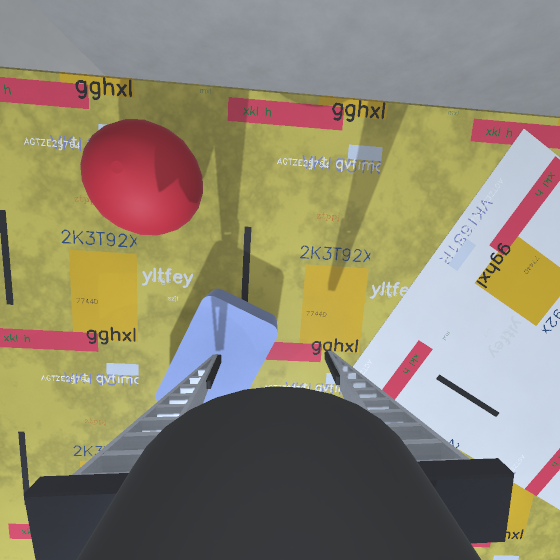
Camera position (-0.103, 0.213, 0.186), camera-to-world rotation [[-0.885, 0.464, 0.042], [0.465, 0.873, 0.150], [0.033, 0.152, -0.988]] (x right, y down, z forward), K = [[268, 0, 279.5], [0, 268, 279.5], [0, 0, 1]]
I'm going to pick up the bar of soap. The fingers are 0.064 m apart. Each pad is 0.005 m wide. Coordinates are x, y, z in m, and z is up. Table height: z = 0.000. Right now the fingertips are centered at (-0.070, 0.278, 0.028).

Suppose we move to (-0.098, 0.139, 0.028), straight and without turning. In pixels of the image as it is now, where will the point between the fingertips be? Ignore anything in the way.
(198, 120)

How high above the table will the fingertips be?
0.028 m

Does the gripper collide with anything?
Yes

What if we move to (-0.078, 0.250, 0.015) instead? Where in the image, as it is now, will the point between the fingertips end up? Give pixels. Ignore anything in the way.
(263, 308)

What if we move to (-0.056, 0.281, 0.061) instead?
(250, 404)
